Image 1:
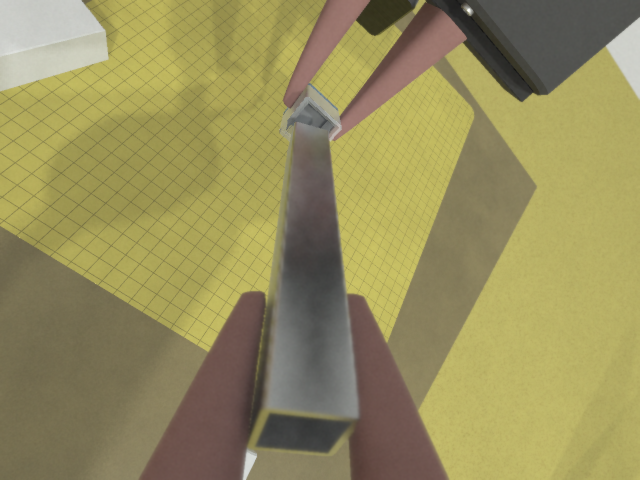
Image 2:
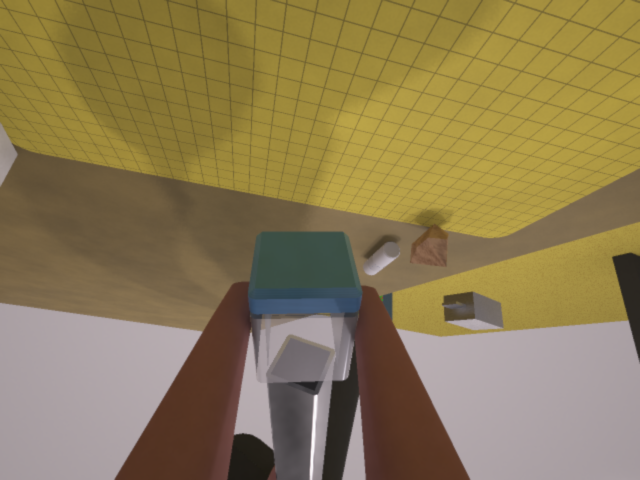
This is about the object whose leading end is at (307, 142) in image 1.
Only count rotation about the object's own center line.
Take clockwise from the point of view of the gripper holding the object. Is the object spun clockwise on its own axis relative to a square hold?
yes
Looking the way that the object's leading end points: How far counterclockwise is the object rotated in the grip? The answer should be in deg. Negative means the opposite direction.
-13
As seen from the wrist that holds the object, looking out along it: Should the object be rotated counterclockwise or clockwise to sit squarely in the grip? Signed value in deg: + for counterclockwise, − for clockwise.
13
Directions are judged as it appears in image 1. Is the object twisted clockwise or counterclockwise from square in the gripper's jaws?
clockwise
